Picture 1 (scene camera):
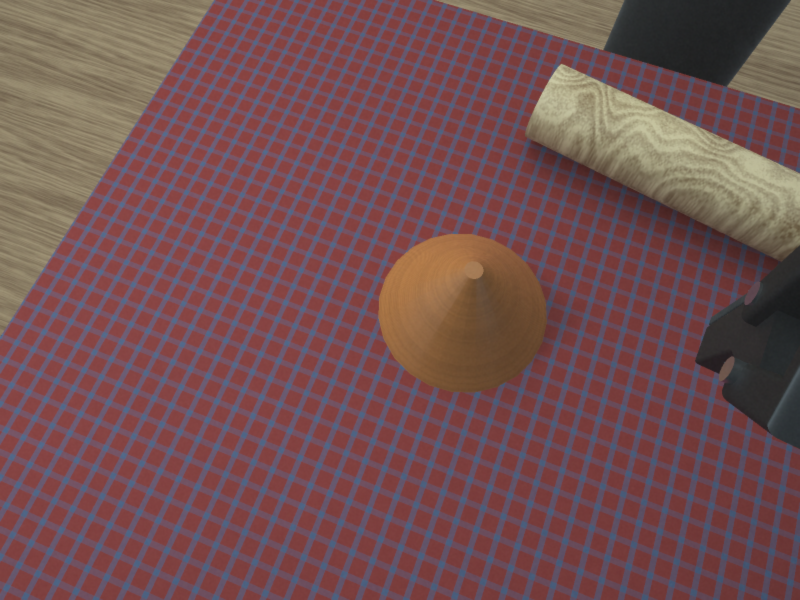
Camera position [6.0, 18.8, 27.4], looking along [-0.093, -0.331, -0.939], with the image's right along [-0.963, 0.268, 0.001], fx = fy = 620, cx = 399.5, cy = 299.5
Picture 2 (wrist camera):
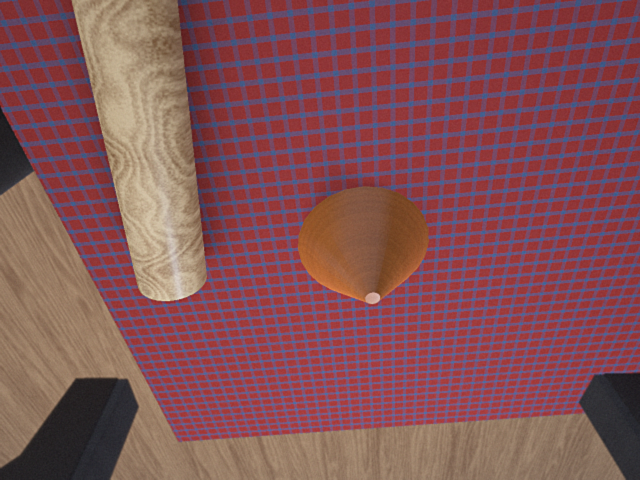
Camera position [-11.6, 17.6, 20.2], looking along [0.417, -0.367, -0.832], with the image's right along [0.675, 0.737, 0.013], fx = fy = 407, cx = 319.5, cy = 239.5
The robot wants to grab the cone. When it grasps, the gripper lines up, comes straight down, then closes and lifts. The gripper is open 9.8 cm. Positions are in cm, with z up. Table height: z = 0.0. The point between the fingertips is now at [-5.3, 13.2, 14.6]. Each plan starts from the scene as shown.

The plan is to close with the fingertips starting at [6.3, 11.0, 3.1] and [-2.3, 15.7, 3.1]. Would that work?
No

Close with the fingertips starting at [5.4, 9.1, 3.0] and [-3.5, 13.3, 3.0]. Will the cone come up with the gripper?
No.

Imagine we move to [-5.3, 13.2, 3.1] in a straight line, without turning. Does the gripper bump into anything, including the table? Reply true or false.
false
